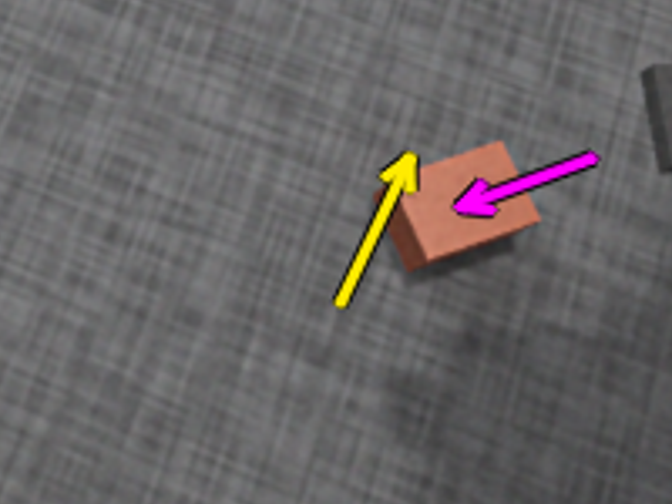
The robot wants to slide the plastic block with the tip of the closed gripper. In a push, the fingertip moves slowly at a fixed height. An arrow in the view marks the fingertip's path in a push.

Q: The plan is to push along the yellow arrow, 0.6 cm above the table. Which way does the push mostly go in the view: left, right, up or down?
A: up

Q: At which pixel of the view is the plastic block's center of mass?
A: (453, 207)

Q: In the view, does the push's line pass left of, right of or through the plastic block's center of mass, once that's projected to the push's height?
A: Left of it

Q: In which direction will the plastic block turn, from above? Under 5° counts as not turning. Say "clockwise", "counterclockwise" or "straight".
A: clockwise
